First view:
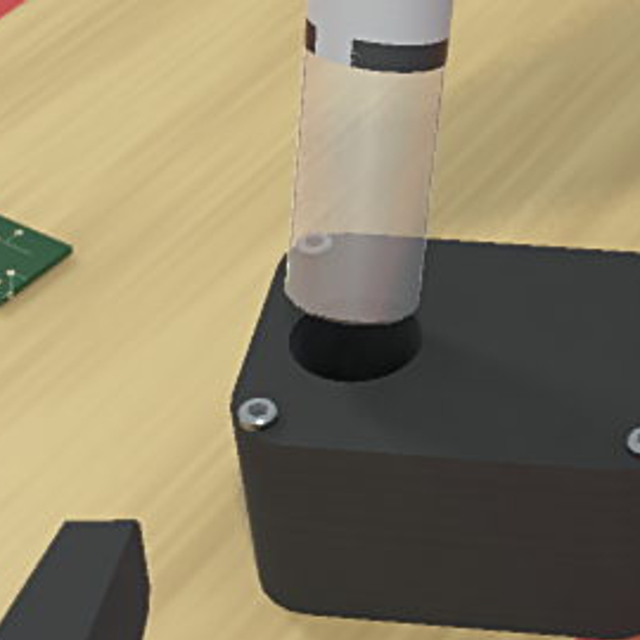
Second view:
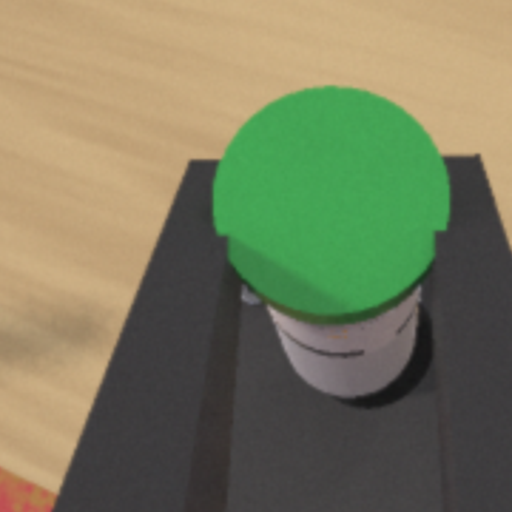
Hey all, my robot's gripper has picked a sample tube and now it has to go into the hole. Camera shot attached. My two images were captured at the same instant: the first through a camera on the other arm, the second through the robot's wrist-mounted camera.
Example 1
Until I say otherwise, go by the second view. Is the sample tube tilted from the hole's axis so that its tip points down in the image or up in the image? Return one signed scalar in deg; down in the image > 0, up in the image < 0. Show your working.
Tip at (349, 332)
50 mm back along its center line: (339, 261)
If it were straight, that would be at (226, 222)
The difference has a component of 43.7 px down in the image
At about 7.39 px/mm, that's 43.7 / 7.39 = 5.9 mm
Its back end leans asin(5.9 / 50) = 7° that way, so its tip points up in the image
Answer: -7
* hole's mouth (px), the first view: (356, 338)
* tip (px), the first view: (351, 300)
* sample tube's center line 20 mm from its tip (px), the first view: (363, 178)
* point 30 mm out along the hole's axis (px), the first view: (340, 181)
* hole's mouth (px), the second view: (371, 345)
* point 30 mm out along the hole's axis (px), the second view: (309, 288)
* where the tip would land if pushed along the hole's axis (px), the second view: (365, 347)
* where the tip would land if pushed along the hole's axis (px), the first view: (356, 342)
